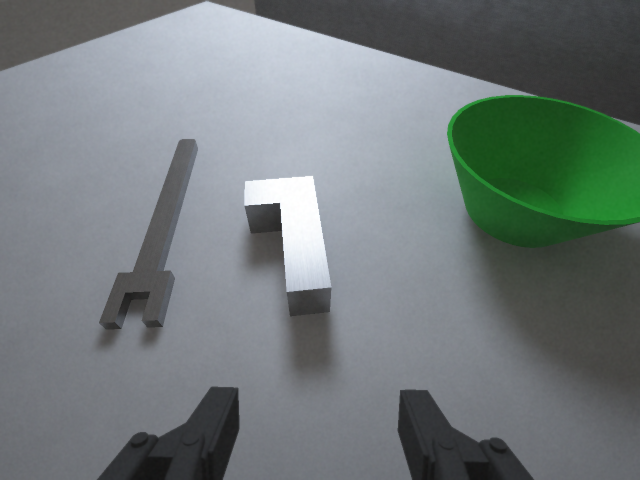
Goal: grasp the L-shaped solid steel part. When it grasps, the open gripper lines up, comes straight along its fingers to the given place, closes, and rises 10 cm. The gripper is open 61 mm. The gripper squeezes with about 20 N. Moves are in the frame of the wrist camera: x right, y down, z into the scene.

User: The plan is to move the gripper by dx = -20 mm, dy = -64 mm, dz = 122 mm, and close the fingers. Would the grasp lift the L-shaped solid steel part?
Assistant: Yes

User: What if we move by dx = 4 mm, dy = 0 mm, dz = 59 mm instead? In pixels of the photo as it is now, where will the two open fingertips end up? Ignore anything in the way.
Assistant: (270, 355) and (380, 357)

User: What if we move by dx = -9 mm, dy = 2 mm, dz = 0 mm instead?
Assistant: (216, 412) and (376, 414)
